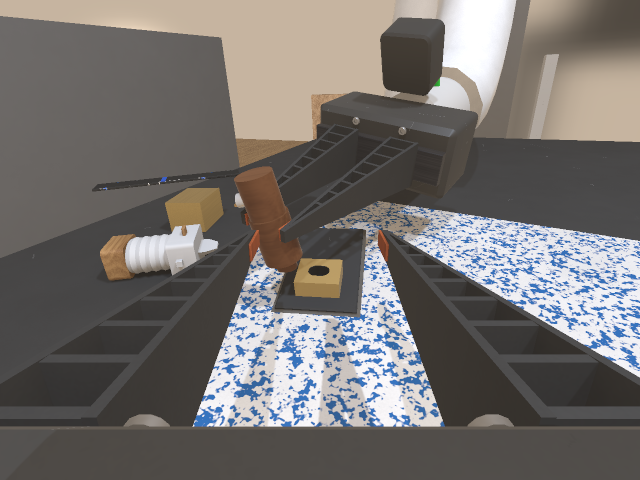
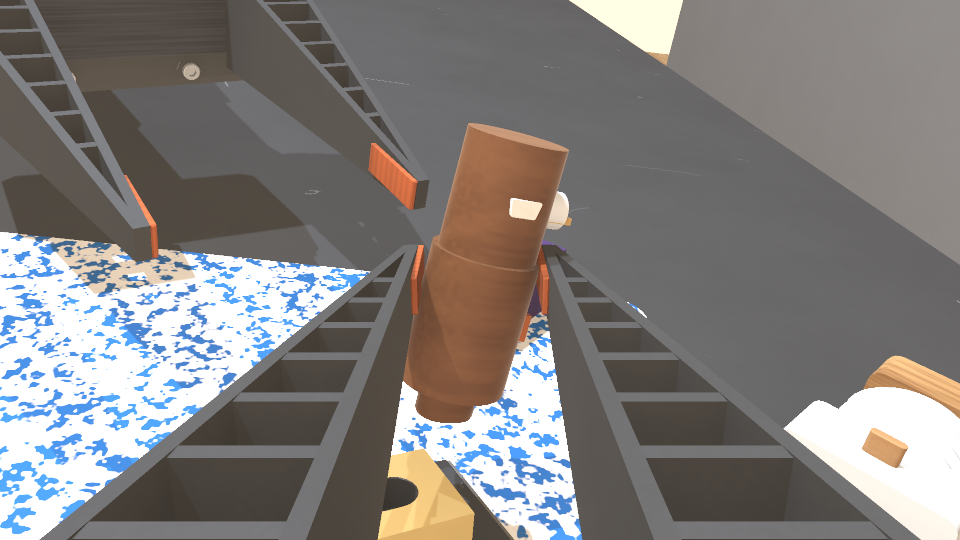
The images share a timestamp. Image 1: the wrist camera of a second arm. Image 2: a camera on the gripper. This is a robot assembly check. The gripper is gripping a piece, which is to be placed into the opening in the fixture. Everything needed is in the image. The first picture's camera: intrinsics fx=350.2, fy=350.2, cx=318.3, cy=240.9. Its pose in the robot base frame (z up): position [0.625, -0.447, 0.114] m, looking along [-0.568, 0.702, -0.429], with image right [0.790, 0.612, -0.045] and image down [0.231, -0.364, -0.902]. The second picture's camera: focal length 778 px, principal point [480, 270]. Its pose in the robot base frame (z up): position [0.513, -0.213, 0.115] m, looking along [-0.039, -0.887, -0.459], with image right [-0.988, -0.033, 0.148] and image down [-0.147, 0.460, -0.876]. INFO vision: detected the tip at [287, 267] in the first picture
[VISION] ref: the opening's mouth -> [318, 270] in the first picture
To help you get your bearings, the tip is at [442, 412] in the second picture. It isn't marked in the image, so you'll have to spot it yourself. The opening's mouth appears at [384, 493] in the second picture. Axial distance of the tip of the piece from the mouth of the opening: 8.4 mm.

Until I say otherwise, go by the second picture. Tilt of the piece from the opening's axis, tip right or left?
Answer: Left
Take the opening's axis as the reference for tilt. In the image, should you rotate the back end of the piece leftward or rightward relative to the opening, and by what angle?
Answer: Leftward, 11°
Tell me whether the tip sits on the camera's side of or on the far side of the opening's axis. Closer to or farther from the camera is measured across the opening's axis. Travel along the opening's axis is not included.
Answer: Far side
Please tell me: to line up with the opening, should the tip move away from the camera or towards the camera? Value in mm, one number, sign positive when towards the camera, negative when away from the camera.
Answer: 14.4
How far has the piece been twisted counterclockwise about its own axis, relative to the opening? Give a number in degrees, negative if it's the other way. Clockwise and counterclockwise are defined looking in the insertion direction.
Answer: -2
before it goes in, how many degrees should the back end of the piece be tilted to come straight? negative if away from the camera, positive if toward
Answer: +3°
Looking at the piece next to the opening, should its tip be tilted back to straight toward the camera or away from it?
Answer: Its tip should be tilted back away from the camera.
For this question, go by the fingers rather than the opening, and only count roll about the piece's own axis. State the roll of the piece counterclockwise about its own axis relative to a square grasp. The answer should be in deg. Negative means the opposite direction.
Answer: 26
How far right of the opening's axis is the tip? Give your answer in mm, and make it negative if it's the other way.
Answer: 9.7
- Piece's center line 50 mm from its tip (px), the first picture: [255, 181]
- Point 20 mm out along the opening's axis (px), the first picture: [316, 240]
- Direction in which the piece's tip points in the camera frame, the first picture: [0.25, 0.83, 0.50]
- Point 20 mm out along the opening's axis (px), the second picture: [389, 392]
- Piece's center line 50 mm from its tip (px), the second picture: [513, 157]
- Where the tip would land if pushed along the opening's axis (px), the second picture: [440, 450]
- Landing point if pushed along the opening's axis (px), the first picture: [289, 279]
